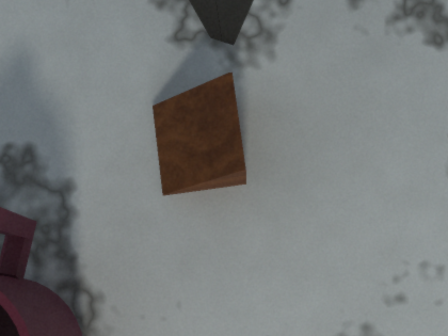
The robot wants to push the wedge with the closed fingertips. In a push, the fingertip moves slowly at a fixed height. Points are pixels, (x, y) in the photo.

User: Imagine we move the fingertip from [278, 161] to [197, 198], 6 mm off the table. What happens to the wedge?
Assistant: It slides, and turns clockwise by about 55° (seen from above).
